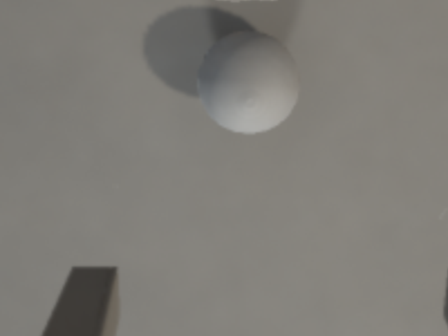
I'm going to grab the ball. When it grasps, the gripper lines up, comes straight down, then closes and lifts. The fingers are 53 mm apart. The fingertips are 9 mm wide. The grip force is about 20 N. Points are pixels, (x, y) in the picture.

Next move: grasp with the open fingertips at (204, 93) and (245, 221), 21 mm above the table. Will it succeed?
No.
